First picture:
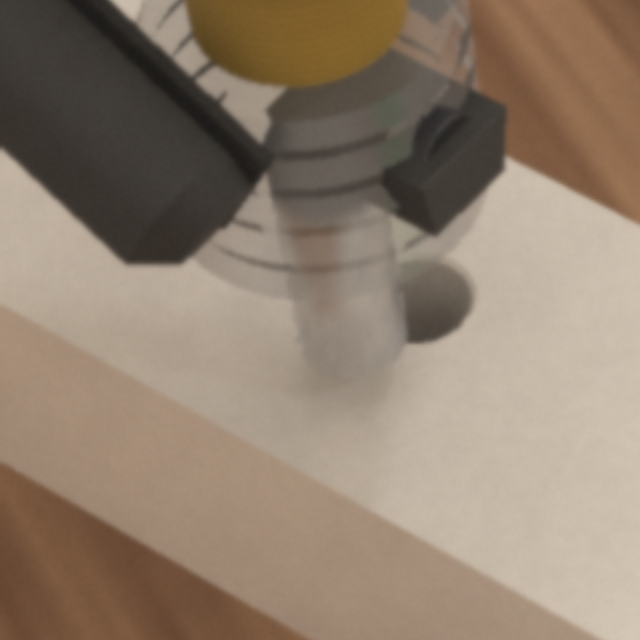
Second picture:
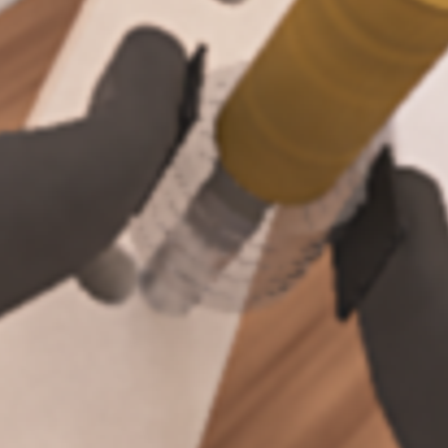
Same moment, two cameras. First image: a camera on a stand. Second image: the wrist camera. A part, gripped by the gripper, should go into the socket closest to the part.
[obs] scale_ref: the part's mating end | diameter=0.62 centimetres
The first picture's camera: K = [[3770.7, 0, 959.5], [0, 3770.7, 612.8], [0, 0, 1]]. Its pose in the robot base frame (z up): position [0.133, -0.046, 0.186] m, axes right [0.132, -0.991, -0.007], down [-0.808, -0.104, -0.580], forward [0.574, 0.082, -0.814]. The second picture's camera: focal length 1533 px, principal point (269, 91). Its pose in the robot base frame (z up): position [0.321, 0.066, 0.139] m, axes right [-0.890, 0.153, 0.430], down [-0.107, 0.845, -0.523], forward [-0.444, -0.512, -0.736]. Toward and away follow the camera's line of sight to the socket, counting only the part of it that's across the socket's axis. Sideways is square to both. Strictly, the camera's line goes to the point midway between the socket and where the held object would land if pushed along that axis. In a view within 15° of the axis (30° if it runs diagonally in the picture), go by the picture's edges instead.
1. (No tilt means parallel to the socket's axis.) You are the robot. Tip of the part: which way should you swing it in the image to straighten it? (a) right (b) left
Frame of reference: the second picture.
b
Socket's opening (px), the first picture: (415, 298)
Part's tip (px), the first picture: (353, 340)
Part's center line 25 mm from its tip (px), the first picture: (300, 17)
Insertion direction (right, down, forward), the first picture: [0.01, 0.58, 0.81]
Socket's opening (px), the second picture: (107, 271)
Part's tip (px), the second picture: (168, 287)
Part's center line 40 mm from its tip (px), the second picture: (355, 43)
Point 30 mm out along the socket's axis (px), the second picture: (241, 105)
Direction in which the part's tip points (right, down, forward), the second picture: [-0.39, 0.54, 0.74]
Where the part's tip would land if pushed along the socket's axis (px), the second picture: (160, 296)
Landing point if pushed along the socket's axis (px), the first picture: (358, 361)
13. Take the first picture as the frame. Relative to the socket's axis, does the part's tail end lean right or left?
Right
